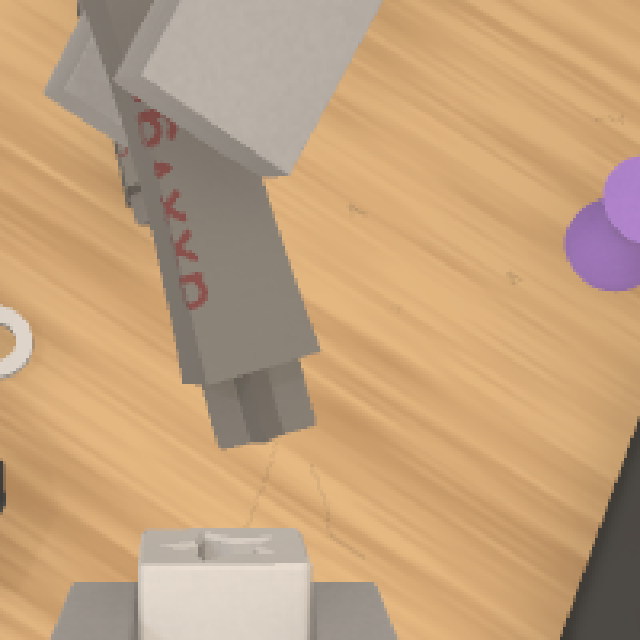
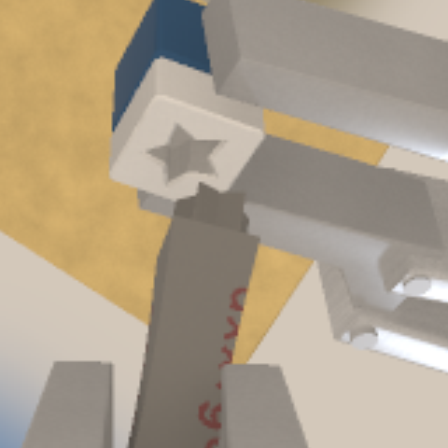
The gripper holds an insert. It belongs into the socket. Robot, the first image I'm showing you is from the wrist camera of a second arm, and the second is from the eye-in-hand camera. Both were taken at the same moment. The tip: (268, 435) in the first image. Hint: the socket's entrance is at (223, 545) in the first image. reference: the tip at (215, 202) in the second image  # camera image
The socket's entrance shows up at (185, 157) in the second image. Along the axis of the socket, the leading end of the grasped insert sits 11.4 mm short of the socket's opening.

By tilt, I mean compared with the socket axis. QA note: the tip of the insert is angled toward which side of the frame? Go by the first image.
Right
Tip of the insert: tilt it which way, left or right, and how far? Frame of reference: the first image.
15° to the left
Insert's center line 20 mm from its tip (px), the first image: (213, 232)
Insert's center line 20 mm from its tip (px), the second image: (189, 344)
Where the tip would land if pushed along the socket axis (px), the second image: (214, 140)
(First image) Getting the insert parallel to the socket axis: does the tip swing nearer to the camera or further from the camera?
Further
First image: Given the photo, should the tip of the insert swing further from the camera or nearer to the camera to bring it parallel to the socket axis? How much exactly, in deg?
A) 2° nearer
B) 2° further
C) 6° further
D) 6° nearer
B
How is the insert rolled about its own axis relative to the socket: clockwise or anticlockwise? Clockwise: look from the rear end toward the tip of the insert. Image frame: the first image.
Anticlockwise
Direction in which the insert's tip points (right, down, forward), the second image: [0.17, -0.87, 0.45]
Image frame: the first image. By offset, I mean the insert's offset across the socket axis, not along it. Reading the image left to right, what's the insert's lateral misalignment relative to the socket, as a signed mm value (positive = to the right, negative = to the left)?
+4 mm
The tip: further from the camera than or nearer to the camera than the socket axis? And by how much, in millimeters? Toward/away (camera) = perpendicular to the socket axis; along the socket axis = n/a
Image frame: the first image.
2 mm nearer
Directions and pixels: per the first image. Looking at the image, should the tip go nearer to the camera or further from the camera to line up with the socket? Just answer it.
Further
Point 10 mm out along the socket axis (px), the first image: (222, 446)
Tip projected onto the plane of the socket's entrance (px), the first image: (268, 550)
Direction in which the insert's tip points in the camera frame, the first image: [0.27, 0.95, 0.16]
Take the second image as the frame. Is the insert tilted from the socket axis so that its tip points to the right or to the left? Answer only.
Right
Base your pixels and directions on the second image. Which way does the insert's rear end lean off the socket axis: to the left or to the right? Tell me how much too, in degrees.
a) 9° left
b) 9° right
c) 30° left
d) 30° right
a
